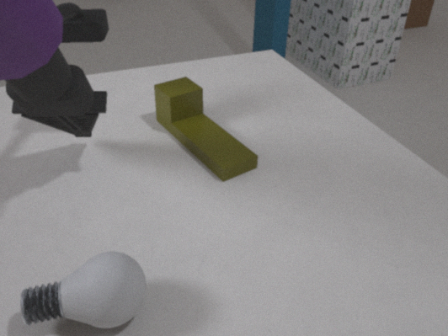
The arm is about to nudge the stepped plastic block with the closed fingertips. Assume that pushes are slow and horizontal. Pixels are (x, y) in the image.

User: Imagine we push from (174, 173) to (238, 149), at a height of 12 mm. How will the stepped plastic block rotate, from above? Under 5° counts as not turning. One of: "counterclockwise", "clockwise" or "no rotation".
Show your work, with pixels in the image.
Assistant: In the image, it goes mostly right.
The center of mass is at (194, 122).
The push's line passes below the center of mass.
Pushing right, below the center of mass, turns it counterclockwise.
Answer: counterclockwise
